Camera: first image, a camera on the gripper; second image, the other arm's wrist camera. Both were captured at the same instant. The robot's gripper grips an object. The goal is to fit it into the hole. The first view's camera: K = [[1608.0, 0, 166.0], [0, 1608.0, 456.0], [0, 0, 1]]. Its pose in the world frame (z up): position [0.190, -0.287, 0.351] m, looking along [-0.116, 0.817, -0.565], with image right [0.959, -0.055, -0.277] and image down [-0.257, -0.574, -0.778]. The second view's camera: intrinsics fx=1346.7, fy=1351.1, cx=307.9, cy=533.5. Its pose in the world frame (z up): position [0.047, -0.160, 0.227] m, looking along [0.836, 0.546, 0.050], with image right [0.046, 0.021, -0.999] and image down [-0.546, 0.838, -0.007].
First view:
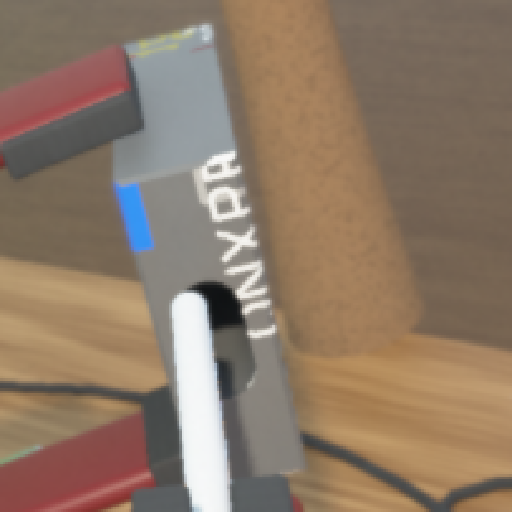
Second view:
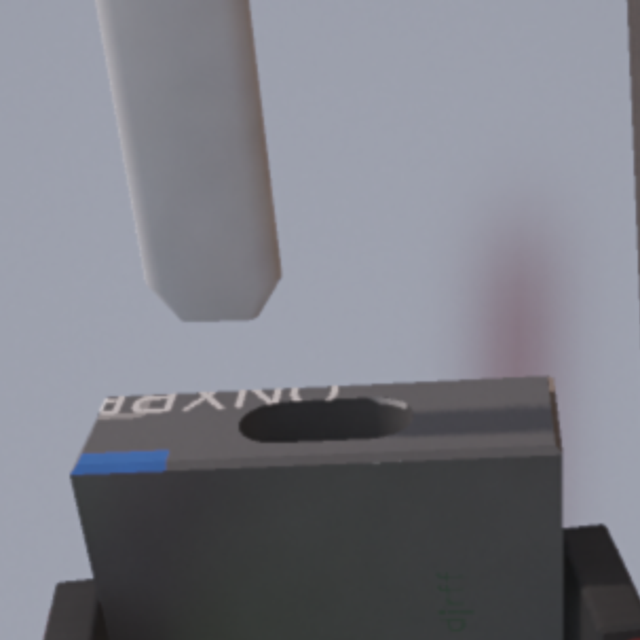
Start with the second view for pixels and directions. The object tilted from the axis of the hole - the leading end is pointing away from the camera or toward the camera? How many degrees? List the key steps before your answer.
Leading end at (219, 316)
20 mm back along its center line: (189, 118)
If it were straight, that would be at (189, 118)
The difference has a component of 0.0 px toward the camera
At about 2.95 px/mm, that's 0.0 / 2.95 = 0.0 mm
Its back end leans asin(0.0 / 20) = 0° that way
Answer: 0 deg

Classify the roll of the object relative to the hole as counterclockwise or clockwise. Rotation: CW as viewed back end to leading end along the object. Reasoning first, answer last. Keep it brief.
Across its leading end, its midline runs from (179, 316) to (259, 315)
Matched to the hole, that would run from (178, 318) to (260, 313)
So it's rolled about 5° clockwise
Answer: Clockwise
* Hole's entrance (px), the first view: (216, 341)
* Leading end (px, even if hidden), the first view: (192, 327)
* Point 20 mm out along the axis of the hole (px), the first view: (225, 409)
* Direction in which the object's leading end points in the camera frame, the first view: [-0.03, -0.51, 0.86]
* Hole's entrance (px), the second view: (325, 419)
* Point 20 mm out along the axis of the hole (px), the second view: (306, 241)
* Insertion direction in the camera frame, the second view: [0.10, 0.84, 0.54]
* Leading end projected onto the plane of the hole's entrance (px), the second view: (236, 432)
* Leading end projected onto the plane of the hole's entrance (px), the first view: (188, 285)

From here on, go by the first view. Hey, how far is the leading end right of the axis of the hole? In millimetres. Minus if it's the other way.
-3.0

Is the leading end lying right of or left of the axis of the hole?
Left
